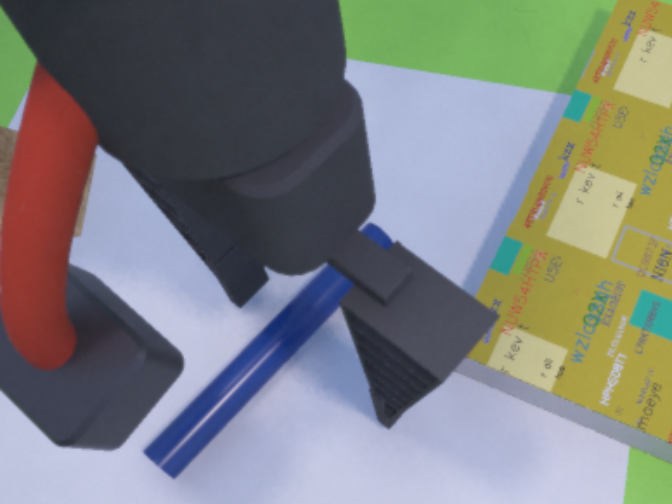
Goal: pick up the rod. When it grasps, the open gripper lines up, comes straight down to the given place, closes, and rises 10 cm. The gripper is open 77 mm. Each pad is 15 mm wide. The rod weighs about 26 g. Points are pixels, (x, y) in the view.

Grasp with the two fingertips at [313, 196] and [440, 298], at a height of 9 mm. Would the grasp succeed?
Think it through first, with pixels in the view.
Way in: clear.
The fingers overlap it by 8 mm from their tips.
Width at the pads: 16 mm
Once gripped, the pads press on it about 5° from head-on.
Weight: about 26 g
Center of mass: [276, 344], 61 mm horizontally from the middle of where it's gripped
The pads can hold that.
Answer: Yes
